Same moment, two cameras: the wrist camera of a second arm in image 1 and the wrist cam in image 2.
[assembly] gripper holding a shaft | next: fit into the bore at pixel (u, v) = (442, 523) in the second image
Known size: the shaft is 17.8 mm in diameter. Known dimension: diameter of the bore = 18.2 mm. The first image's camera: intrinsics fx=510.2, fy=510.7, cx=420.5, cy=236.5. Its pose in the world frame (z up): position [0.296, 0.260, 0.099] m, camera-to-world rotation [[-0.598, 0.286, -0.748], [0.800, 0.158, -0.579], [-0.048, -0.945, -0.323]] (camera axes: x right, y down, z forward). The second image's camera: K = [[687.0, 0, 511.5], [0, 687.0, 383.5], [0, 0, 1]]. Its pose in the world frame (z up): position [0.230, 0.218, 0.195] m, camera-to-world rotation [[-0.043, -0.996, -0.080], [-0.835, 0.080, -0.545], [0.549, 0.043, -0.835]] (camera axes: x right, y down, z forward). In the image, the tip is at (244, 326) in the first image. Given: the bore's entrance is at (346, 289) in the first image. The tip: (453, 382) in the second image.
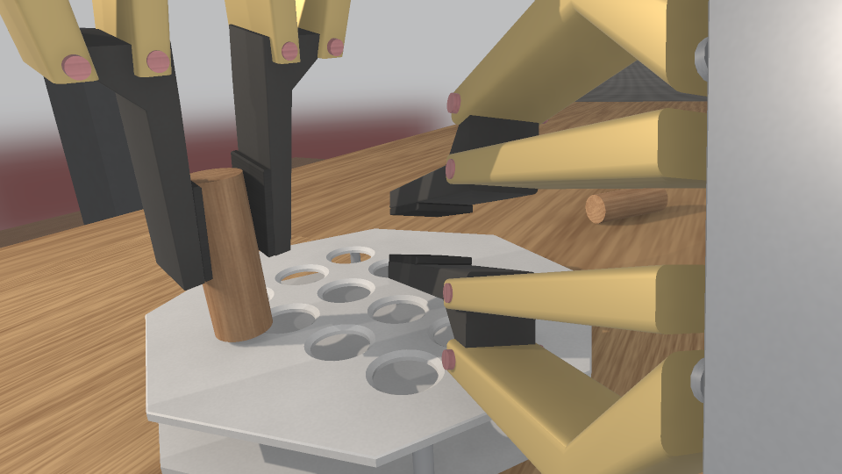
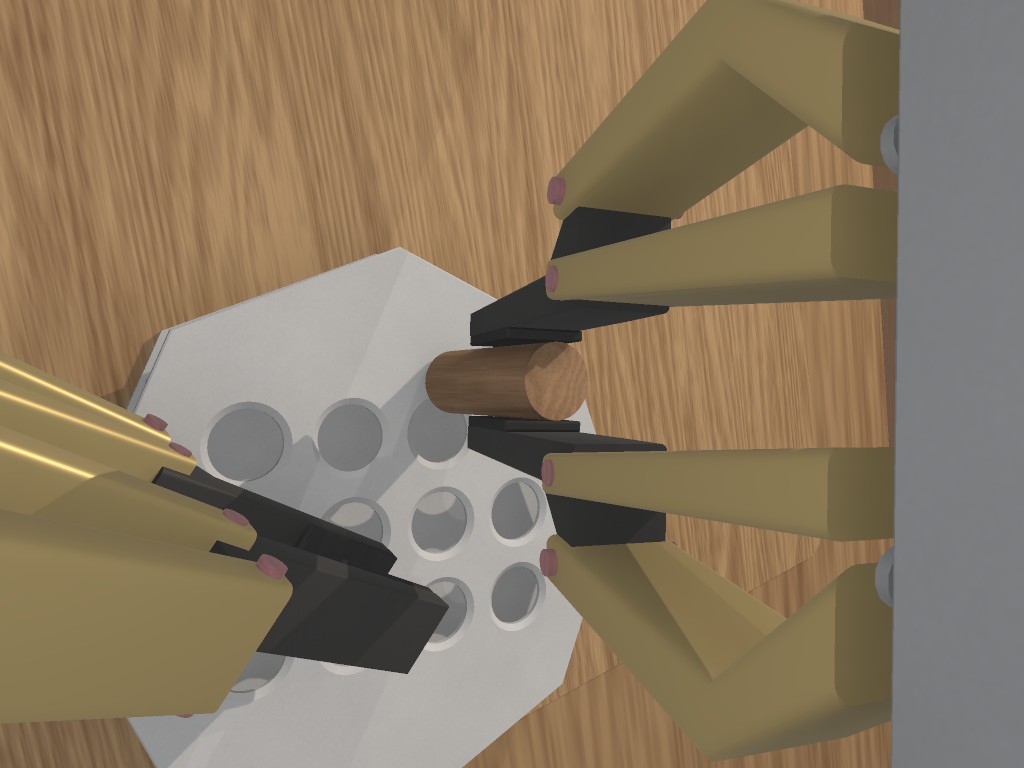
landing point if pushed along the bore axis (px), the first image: (245, 333)

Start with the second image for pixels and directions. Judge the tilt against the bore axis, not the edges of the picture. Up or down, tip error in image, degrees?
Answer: Down 2°
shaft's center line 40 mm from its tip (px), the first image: (217, 207)
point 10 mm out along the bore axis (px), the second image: (458, 531)

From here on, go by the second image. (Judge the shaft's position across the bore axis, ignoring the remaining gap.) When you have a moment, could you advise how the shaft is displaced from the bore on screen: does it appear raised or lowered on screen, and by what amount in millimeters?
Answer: Raised, 40.0 mm
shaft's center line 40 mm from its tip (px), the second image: (533, 381)
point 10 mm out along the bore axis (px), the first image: (343, 265)
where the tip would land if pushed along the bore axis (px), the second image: (449, 381)

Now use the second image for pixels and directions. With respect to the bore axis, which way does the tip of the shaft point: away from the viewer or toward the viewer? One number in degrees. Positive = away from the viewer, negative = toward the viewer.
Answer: 1

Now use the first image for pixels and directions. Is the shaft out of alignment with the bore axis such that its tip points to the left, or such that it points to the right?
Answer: right

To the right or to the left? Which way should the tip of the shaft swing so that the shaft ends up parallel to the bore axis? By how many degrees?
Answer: left, 2°
